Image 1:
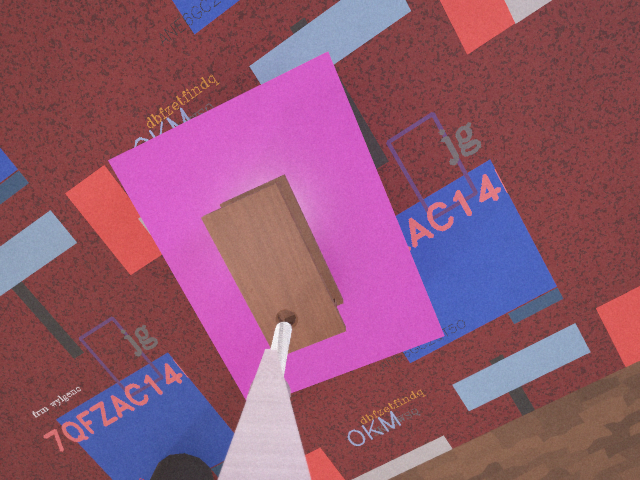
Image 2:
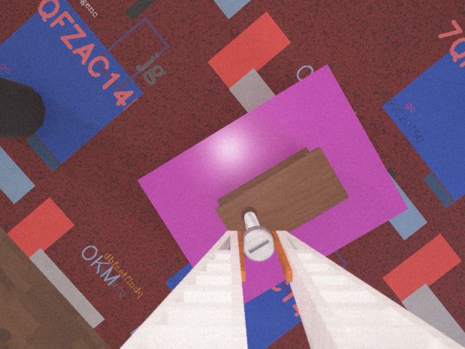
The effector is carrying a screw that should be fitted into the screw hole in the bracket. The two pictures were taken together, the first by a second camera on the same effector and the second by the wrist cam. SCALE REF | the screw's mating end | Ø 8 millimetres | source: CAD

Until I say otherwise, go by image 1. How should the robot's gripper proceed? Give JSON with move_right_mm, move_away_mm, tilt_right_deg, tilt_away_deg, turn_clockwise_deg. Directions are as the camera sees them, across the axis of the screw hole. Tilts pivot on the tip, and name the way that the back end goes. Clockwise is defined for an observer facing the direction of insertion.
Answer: {"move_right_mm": 0.4, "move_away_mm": -0.2, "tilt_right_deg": 0, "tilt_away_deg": 0, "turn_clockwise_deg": 0}
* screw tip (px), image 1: (283, 328)
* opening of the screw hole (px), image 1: (286, 319)
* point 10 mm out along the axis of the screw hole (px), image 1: (284, 329)
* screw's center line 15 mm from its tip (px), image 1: (280, 344)
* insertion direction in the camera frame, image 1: [0.03, -0.27, 0.96]
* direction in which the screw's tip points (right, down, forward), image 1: [0.03, -0.26, 0.96]
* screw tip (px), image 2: (249, 217)
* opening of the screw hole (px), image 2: (249, 214)
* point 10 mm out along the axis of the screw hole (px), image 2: (250, 218)
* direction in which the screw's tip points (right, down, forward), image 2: [0.00, -0.08, 1.00]
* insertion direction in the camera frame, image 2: [0.00, -0.08, 1.00]
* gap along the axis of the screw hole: 9 mm
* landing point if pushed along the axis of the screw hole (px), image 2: (248, 214)
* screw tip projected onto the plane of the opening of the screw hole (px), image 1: (285, 319)
